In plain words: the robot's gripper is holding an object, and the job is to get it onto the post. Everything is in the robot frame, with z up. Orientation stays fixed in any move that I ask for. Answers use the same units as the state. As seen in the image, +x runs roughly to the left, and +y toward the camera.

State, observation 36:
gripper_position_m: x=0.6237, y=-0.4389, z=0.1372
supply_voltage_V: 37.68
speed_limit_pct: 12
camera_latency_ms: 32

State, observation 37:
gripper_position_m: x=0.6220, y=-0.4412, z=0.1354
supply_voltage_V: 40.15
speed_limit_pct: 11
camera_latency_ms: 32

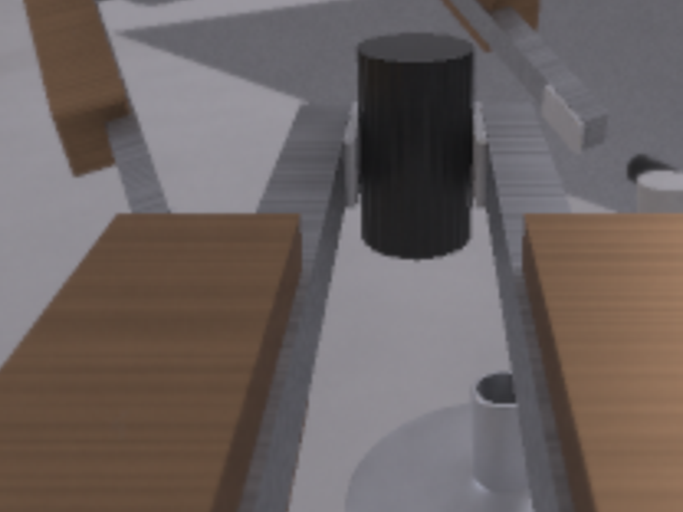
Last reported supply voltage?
40.15 V
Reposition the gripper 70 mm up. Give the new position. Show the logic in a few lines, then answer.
Now at x=0.6220, y=-0.4412, z=0.1354
Move by x=0.0000, y=0.0000, z=0.0700
x: 0.6220 + 0.0000 = 0.6220
y: -0.4412 + 0.0000 = -0.4412
z: 0.1354 + 0.0700 = 0.2054
Answer: x=0.6220, y=-0.4412, z=0.2054
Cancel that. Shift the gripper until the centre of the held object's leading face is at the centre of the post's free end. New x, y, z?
x=0.6081, y=-0.4480, z=0.1034
